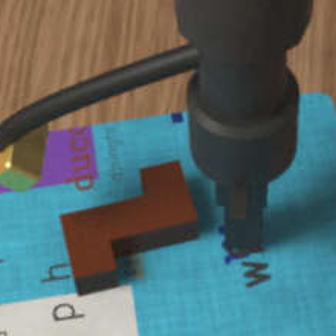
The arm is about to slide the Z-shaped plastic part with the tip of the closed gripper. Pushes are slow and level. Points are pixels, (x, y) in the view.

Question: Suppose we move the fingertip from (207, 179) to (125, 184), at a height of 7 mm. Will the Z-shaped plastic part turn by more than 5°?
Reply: Yes
